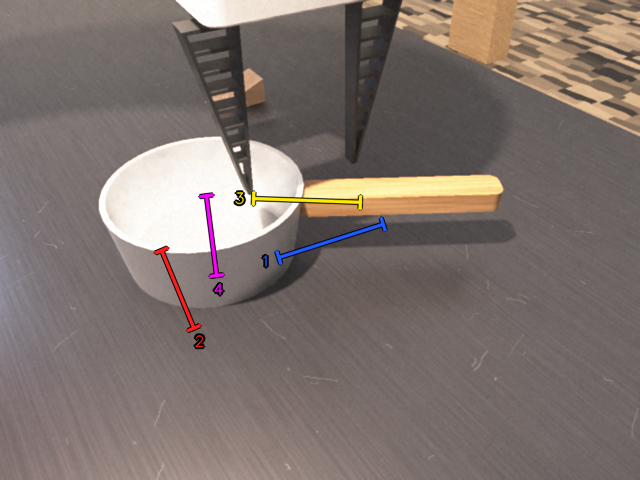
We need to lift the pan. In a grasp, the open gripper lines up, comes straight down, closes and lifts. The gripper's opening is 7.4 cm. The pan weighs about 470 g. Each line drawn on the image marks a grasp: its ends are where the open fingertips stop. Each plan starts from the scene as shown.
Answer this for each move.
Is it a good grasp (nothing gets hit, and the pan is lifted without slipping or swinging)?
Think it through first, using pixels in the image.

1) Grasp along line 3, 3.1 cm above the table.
Open fingertips: (253, 198) and (360, 202)
Way in: a finger hits the pan at (361, 179).
Answer: No.

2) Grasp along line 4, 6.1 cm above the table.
Open fingertips: (206, 195) and (216, 275)
Way in: clear.
Between the pads: nothing. They close 0.8 cm short of it.
Answer: No.
